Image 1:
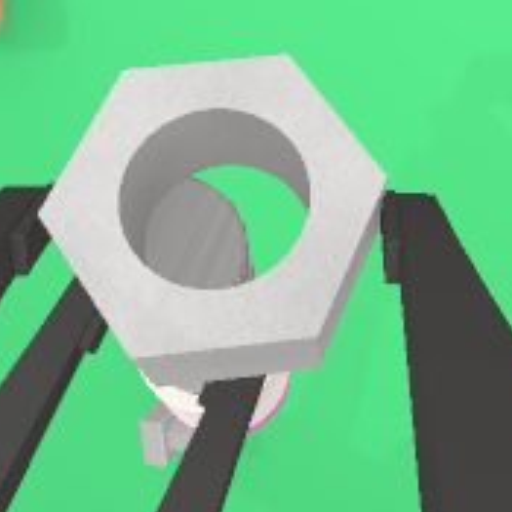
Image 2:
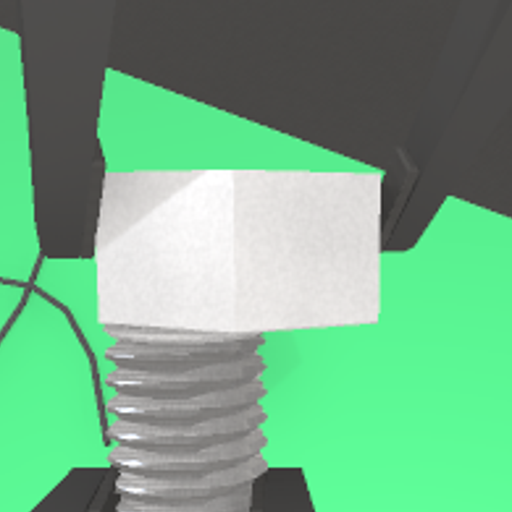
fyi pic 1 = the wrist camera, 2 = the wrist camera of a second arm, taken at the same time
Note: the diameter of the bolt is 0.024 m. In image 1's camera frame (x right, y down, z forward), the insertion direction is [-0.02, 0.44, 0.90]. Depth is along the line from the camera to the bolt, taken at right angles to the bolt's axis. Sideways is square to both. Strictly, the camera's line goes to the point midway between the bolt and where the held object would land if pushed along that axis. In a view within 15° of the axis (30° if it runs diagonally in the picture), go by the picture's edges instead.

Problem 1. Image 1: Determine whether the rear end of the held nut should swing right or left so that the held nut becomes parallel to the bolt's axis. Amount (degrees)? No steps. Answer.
0 degrees
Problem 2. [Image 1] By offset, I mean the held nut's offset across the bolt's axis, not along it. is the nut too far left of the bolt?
no
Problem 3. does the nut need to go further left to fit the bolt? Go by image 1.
yes
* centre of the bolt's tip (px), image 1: [165, 247]
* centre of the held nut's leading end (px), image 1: [229, 243]
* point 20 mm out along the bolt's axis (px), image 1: [142, 201]
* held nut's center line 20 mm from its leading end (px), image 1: [215, 196]
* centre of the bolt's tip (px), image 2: [185, 319]
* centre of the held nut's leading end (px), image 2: [243, 314]
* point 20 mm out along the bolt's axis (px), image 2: [181, 179]
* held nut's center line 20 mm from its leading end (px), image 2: [241, 179]
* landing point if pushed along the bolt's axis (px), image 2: [243, 316]
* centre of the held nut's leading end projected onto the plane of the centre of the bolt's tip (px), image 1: [229, 244]
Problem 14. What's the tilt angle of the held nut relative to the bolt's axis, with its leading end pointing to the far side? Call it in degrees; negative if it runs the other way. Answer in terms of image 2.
0
